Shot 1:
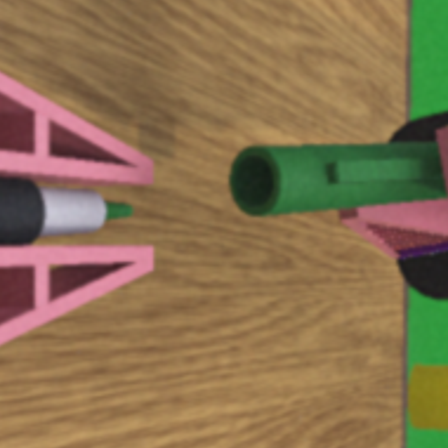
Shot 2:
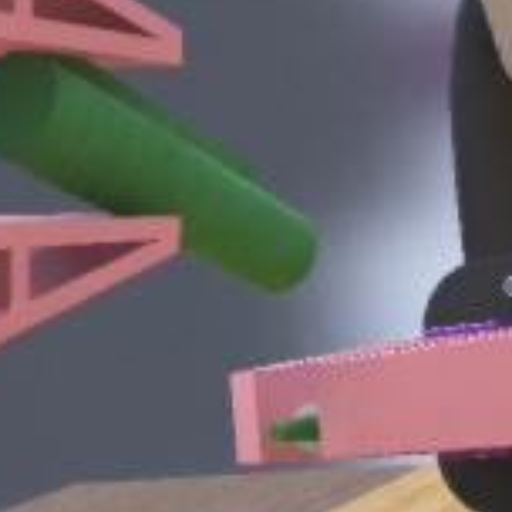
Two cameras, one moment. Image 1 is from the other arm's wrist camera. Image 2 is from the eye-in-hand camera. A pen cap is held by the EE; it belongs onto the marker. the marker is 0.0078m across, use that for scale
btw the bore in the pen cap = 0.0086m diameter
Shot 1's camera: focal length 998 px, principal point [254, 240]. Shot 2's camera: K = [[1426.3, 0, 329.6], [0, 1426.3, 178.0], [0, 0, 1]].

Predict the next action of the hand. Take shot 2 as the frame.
Tilt the pen cap's rear end 13° toward the bottom of the picture, pivoting on its leading end. Shift the pen cap 24.4 mm toward the bottom of the picture and 2.4 mm further from the camera. Then guide it straight on.
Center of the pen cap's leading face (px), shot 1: [253, 181]
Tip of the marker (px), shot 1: [127, 210]
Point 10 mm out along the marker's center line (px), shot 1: [160, 210]
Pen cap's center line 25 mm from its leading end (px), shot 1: [347, 176]
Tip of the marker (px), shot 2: [275, 433]
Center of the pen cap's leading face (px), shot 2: [280, 252]
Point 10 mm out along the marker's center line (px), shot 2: [235, 438]
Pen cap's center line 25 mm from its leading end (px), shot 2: [182, 196]
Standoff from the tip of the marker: 1.4 mm
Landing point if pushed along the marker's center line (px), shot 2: [286, 252]
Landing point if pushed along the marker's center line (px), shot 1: [249, 181]
